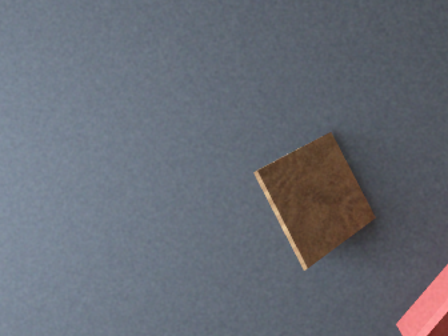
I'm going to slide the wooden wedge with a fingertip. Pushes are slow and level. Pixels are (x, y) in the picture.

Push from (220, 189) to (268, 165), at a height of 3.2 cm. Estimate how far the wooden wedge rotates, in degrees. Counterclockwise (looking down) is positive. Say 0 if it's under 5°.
-25
